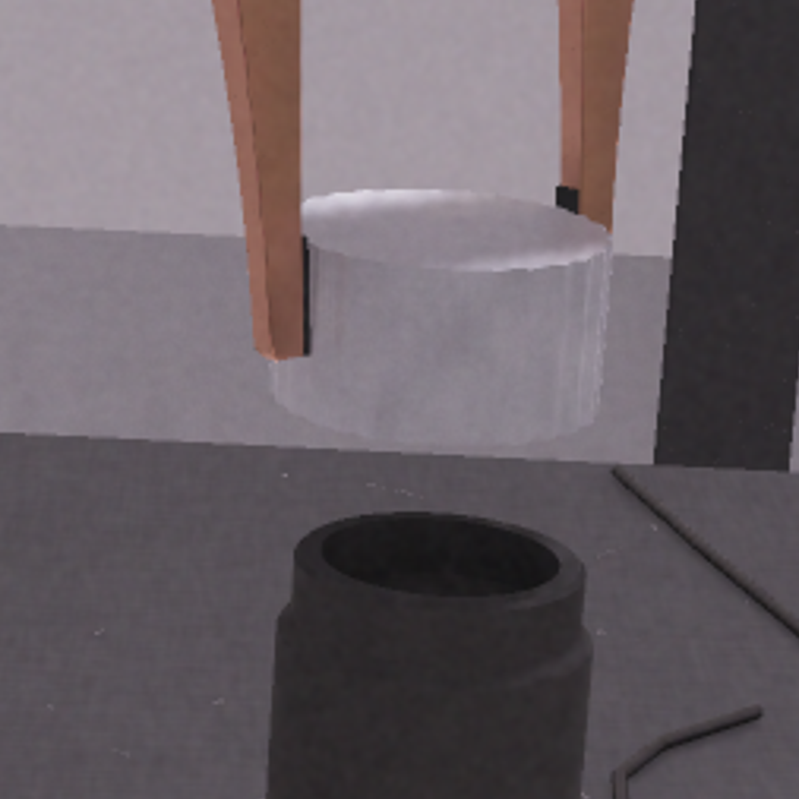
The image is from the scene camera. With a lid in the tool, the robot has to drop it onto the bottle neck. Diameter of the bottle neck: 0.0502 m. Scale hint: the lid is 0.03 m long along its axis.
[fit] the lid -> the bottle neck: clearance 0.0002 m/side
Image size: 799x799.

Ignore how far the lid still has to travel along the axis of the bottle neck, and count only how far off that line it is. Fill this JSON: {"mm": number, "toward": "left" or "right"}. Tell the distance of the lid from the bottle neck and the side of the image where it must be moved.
{"mm": 3.1, "toward": "right"}

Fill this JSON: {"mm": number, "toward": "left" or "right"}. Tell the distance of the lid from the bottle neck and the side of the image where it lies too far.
{"mm": 3.1, "toward": "left"}

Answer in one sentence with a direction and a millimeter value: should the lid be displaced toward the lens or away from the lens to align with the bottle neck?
It should be displaced 6.4 mm toward the lens.
